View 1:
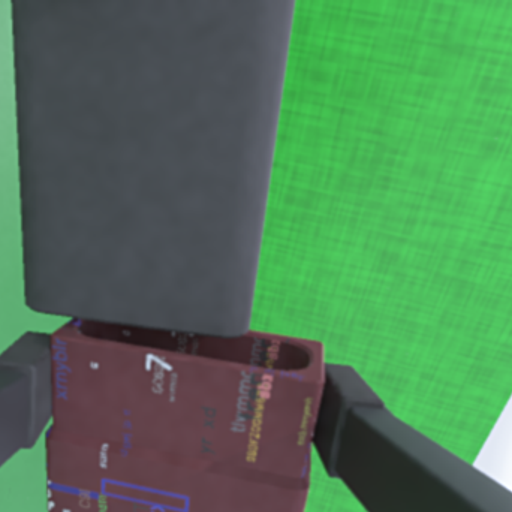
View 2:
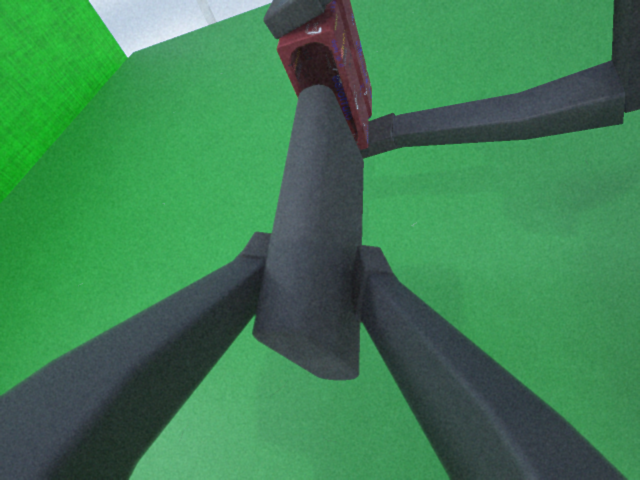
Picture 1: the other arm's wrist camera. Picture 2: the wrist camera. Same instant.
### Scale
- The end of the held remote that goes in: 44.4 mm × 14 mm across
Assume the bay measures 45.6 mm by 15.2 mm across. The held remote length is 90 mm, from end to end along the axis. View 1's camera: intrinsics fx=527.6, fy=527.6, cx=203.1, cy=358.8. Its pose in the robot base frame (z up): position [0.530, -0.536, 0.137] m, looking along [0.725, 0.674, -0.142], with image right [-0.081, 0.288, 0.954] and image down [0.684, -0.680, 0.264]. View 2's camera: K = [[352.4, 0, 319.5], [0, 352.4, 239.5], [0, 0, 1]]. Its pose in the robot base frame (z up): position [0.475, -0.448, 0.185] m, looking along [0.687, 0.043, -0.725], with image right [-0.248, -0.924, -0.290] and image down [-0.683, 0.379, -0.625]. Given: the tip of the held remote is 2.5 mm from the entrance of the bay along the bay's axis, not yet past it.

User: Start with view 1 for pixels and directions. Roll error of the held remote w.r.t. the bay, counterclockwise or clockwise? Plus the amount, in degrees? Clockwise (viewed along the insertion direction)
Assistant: Counterclockwise, 4.5 degrees
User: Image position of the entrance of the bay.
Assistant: x=192, y=337
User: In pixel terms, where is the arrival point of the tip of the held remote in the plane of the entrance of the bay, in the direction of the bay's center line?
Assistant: x=137, y=326
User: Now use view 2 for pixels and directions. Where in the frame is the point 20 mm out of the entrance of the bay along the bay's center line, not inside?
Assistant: x=323, y=139
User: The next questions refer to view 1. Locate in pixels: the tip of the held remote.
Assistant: x=137, y=314
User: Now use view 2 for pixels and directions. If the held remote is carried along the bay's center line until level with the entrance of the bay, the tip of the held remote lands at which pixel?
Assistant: x=334, y=129
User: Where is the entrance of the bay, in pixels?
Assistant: x=327, y=104
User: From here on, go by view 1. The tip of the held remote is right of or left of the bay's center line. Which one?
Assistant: Left
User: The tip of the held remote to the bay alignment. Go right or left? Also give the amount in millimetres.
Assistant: Right, 11 mm
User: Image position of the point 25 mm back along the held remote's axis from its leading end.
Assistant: x=144, y=183
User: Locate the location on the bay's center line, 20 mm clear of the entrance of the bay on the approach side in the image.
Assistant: x=202, y=234
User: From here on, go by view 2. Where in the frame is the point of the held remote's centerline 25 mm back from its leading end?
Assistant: x=329, y=178
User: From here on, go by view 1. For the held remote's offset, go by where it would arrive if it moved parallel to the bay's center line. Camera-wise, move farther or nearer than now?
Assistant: Nearer
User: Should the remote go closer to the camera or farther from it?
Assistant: Closer
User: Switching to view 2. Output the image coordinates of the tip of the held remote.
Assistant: x=333, y=133
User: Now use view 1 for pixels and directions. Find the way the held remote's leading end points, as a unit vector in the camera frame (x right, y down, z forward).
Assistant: [-0.10, 0.91, 0.41]
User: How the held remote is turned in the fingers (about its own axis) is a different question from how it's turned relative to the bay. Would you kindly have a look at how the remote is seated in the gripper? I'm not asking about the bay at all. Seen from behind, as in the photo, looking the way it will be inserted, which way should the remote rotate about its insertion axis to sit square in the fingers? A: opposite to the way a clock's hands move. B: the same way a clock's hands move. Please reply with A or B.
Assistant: B
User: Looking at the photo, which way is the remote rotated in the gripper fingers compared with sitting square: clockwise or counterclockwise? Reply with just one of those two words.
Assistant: counterclockwise
